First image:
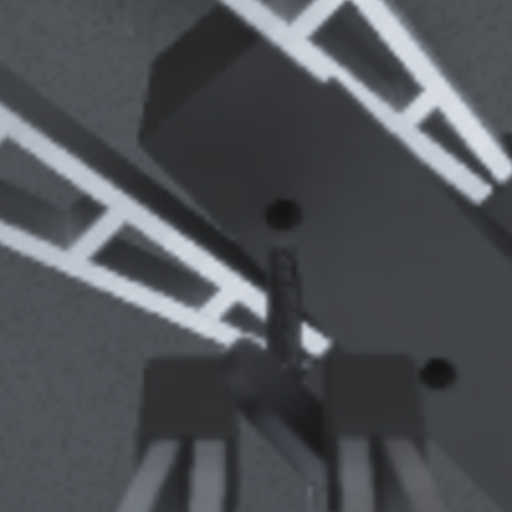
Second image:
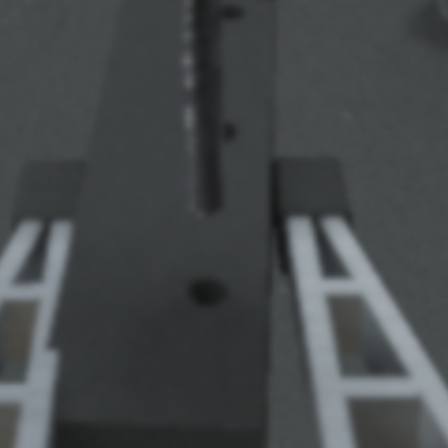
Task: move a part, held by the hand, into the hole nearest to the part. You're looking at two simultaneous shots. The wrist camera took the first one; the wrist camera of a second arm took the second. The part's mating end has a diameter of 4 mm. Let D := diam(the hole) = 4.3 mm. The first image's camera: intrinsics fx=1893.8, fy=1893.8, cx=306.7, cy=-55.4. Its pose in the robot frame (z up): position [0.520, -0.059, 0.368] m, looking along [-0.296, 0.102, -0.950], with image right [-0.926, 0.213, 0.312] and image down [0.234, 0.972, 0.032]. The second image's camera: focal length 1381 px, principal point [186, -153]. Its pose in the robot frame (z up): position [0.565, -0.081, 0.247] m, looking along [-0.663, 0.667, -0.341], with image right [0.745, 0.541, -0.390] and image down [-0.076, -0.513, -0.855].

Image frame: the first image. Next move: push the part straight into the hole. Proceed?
Yes. It's lined up and straight, so slide it straight in.
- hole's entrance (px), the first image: [282, 216]
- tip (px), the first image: [283, 257]
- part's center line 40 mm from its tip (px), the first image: [285, 442]
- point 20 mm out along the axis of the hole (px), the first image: [283, 291]
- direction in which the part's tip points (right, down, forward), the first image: [-0.02, -0.27, 0.96]
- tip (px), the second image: [206, 205]
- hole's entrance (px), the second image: [207, 289]
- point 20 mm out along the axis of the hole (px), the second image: [204, 139]
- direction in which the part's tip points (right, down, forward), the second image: [0.02, 0.91, 0.42]
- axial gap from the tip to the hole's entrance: 11.5 mm
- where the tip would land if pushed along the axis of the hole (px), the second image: [207, 289]
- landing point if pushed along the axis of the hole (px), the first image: [282, 216]
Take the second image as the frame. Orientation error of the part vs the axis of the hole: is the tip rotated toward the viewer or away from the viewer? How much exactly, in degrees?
0°
